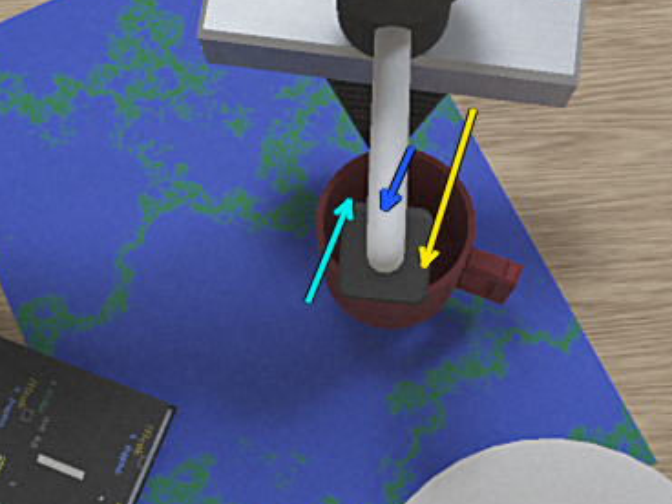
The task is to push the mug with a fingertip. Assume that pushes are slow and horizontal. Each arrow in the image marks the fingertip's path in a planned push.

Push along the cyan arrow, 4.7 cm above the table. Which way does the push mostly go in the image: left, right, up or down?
up

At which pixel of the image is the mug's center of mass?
(402, 250)

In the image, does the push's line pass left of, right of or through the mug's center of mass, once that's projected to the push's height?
Left of it

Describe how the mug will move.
It slides, and turns clockwise by about 40° (seen from above).
